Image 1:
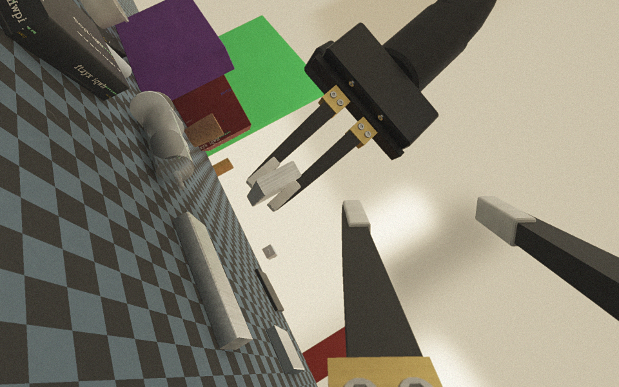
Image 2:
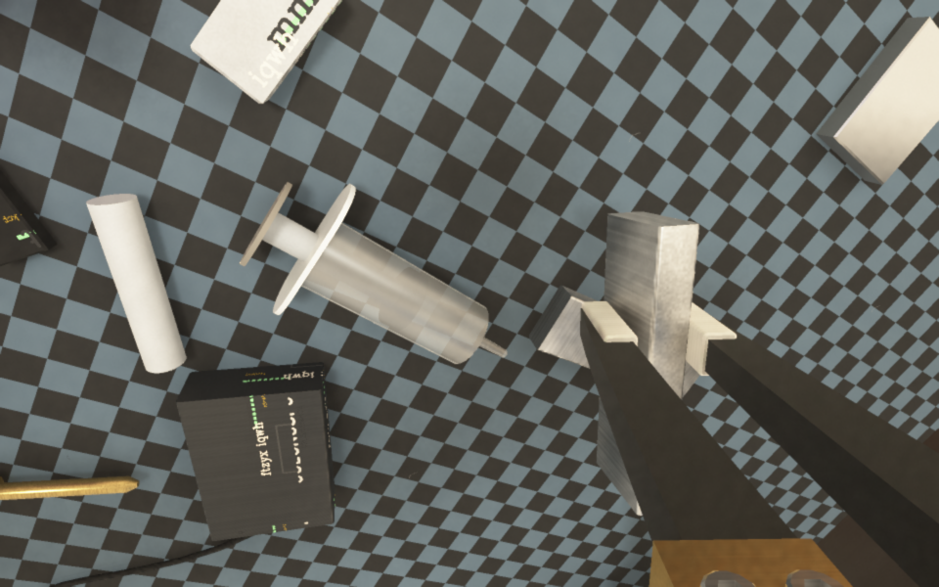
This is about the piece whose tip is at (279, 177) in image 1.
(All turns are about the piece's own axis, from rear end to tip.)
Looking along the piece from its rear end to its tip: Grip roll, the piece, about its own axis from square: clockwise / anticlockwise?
Anticlockwise
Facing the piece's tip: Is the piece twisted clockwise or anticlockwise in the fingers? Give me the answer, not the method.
Clockwise
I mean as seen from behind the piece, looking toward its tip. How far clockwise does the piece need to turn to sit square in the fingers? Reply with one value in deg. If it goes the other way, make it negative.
+13
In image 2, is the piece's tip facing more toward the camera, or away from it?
Away
